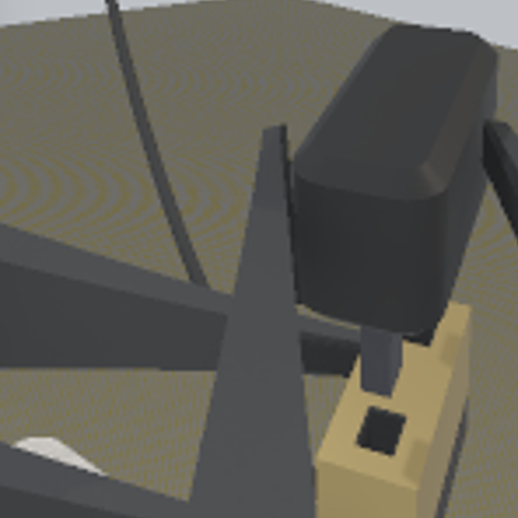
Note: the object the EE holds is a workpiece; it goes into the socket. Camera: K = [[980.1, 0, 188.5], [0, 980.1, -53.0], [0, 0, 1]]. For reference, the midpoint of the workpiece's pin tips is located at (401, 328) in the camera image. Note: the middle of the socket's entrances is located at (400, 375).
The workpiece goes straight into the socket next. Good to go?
Yes. It's lined up and straight, so guide it straight in.
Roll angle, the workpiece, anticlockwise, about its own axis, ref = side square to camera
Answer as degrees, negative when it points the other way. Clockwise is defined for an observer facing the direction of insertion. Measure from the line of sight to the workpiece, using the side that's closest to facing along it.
-13.1
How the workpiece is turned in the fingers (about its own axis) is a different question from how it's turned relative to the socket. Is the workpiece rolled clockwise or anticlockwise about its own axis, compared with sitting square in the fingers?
clockwise
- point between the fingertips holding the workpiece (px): (382, 139)
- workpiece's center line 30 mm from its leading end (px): (404, 140)
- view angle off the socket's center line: 48.7 deg
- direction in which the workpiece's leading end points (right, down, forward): [0.06, 0.95, 0.31]
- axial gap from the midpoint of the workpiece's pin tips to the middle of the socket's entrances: 0.008 m
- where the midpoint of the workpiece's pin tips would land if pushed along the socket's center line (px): (400, 375)
